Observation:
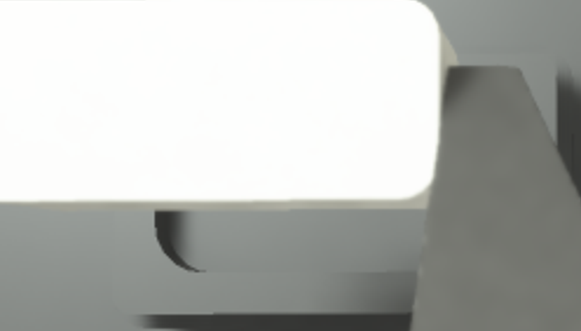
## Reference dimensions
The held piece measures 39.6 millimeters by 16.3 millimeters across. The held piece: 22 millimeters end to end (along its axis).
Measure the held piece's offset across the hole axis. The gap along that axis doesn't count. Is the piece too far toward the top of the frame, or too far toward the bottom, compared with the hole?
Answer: Too far toward the top
